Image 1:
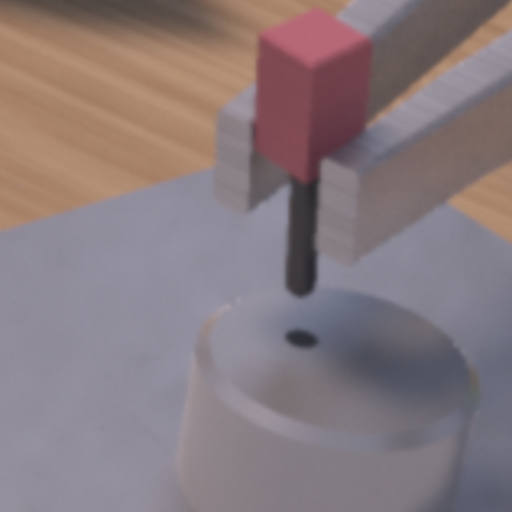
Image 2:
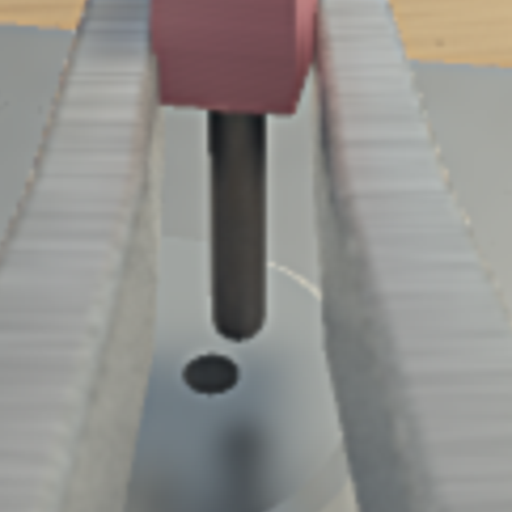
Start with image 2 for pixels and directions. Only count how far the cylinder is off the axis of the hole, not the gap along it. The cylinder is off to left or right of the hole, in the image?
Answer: Right

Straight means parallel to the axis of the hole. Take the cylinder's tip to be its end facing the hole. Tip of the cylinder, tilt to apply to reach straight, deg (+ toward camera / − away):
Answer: -9°

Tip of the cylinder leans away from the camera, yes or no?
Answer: No

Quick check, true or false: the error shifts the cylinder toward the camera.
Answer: True
